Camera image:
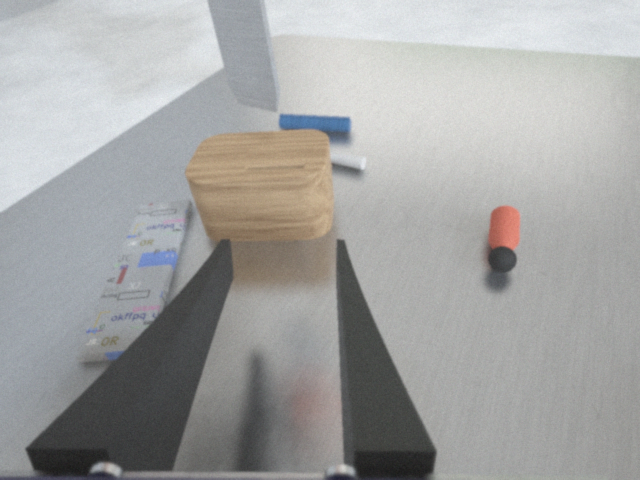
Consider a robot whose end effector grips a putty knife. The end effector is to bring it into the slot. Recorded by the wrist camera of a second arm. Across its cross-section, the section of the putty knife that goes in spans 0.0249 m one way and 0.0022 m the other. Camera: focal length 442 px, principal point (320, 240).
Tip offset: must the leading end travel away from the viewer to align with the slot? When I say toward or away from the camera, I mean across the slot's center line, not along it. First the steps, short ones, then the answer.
Leading end at (257, 107), slot at (274, 166)
Gap along the axis ≈ 32.5 mm
Pushed straight in, it lands at (271, 177)
Its miss has a component of 10.0 px toward the viewer
Scale that way ≈ 1.21 px/mm
Offset = 10.0 / 1.21 = 8.3 mm
So: Yes
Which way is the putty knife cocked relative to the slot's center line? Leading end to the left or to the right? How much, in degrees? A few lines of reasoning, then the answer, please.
Leading end at (257, 107)
30 mm back along its center line: (240, 25)
If it were straight, that would be at (241, 25)
The difference has a component of 1.6 px to the left
At about 2.91 px/mm, that's 1.6 / 2.91 = 0.5 mm
Its top leans asin(0.5 / 30) = 1° that way, so its leading end points to the right
So: 1° right
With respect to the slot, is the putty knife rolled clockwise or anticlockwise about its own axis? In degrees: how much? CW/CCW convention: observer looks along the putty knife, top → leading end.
31° clockwise
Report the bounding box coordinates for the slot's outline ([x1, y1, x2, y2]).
[245, 163, 302, 169]
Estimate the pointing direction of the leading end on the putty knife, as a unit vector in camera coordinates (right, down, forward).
[0.11, 0.75, 0.66]
